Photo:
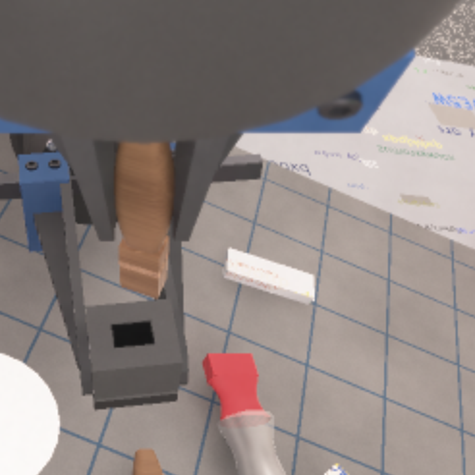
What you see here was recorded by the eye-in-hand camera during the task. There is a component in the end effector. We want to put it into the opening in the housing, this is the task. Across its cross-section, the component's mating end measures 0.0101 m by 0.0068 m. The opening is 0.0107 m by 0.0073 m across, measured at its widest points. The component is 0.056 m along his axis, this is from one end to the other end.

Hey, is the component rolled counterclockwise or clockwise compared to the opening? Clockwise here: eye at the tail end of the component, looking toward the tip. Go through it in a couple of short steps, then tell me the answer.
Across its tip, its midline runs from (126, 277) to (161, 288)
Matched to the opening, that would run from (125, 285) to (162, 280)
So it's rolled about 29° clockwise
Answer: Clockwise

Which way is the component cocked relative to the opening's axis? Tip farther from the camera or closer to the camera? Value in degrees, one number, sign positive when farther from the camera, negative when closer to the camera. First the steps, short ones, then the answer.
If it were straight, the component would be seen about 36° from end-on
It's seen about 32° from end-on
Its tail end leans 36 - 32 = 4° closer to the camera, so its tip points farther from the camera
Answer: 4

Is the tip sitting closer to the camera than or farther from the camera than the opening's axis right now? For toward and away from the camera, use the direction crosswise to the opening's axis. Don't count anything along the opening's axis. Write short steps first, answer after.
Tip at (143, 283), opening at (132, 333)
Gap along the axis ≈ 18.3 mm
Pushed straight in, it lands at (141, 322)
Its miss has a component of 12.0 px farther from the camera
Scale that way ≈ 3.08 px/mm
Offset = 12.0 / 3.08 = 3.9 mm
Answer: Farther

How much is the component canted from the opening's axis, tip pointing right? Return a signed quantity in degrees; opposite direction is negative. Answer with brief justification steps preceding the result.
Tip at (143, 283)
30 mm back along its center line: (144, 209)
If it were straight, that would be at (148, 202)
The difference has a component of 3.6 px left
At about 4.55 px/mm, that's 3.6 / 4.55 = 0.8 mm
Its tail end leans asin(0.8 / 30) = 2° that way, so its tip points right
Answer: 2

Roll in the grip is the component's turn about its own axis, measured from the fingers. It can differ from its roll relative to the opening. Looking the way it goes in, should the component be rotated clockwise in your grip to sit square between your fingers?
No

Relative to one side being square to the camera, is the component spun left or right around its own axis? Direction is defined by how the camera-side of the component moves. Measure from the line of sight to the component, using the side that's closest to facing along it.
Left

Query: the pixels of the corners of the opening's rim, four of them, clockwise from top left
(111, 324), (150, 320), (154, 343), (114, 347)

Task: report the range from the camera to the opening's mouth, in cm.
19.3 cm

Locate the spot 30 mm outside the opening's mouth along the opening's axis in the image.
(135, 266)

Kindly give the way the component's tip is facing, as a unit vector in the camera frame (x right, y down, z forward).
[0.02, 0.54, 0.84]
